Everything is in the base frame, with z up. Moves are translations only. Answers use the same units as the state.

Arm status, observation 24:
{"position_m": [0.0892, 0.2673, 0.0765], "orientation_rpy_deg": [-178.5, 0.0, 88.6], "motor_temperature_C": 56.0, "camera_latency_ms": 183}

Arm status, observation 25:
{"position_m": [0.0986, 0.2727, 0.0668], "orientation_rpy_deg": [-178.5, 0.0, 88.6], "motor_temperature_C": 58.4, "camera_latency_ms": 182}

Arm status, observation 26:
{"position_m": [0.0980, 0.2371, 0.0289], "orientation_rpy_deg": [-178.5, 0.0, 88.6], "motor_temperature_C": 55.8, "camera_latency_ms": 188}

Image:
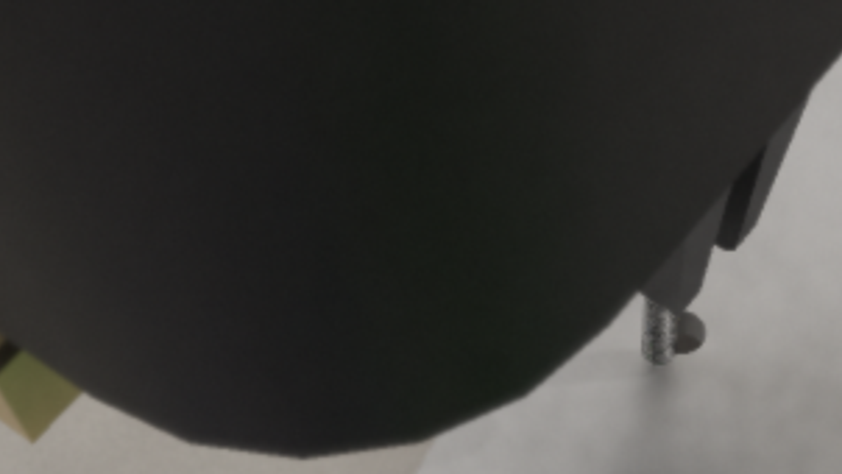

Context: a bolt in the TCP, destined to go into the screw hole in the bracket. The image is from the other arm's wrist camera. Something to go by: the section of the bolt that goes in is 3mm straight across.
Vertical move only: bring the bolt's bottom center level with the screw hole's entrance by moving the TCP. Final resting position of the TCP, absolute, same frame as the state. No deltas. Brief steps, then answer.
Now at [0.0980, 0.2371, 0.0289]
Move by [0.0000, 0.0000, -0.0015]
x: 0.0980 + 0.0000 = 0.0980
y: 0.2371 + 0.0000 = 0.2371
z: 0.0289 - 0.0015 = 0.0274
Answer: [0.0980, 0.2371, 0.0274]
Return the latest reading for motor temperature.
55.8 C
